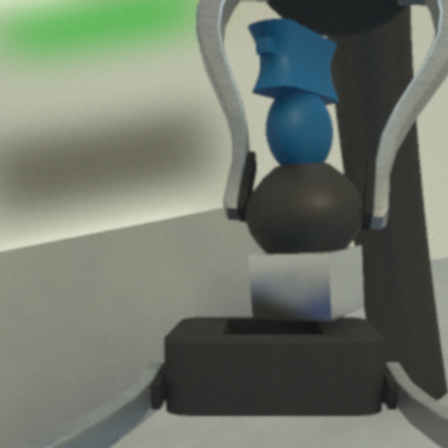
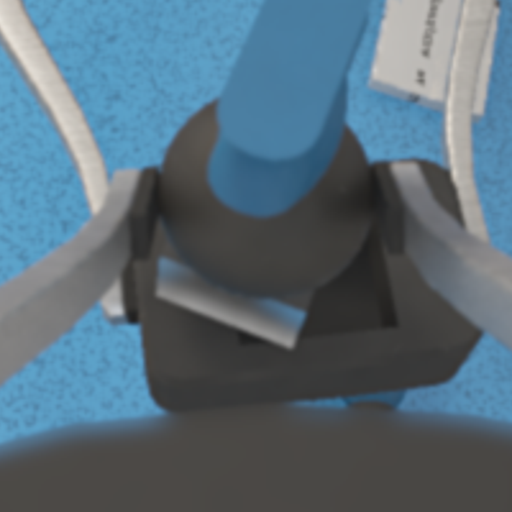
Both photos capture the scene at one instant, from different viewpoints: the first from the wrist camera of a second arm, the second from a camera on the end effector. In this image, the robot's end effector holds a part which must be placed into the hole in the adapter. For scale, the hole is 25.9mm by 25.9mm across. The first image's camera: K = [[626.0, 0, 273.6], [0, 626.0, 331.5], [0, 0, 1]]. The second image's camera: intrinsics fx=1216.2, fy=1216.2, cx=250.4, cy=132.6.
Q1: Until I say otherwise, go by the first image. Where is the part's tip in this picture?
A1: (309, 313)
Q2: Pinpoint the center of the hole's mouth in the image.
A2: (272, 326)
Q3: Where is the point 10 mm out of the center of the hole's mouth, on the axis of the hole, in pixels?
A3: (272, 289)
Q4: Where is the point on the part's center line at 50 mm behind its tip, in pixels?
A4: (299, 121)
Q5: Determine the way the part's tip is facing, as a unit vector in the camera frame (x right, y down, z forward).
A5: [0.06, 0.98, 0.19]
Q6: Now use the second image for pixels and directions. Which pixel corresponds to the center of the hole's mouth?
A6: (307, 260)
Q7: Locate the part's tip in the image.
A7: (248, 261)
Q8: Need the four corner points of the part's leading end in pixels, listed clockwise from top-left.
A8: (210, 182), (332, 228), (288, 345), (161, 295)
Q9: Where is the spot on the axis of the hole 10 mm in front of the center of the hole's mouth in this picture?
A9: (312, 238)
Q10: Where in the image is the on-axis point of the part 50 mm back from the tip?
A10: (286, 111)
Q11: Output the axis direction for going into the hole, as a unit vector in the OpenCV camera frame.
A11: [-0.04, 0.45, 0.89]
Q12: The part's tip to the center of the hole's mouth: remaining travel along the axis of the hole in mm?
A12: 3.5 mm
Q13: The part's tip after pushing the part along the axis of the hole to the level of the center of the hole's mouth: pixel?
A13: (247, 269)
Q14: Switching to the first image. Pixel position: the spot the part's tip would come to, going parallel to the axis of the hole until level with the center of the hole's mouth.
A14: (309, 326)
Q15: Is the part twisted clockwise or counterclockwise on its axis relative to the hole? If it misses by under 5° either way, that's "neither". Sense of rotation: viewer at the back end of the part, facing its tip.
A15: clockwise
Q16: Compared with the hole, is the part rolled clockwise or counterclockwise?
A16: clockwise
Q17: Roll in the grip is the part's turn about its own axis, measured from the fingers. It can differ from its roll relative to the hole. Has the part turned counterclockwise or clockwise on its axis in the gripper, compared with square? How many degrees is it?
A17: clockwise, 21°
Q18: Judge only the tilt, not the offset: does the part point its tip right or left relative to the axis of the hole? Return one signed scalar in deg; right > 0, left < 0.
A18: 4
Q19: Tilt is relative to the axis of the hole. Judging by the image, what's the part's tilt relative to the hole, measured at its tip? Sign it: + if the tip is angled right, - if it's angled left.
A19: 4°
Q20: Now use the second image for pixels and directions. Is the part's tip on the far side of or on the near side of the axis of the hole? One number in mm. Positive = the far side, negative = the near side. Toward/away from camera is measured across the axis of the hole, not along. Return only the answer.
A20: -3.1
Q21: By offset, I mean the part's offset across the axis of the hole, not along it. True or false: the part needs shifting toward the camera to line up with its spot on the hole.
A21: False
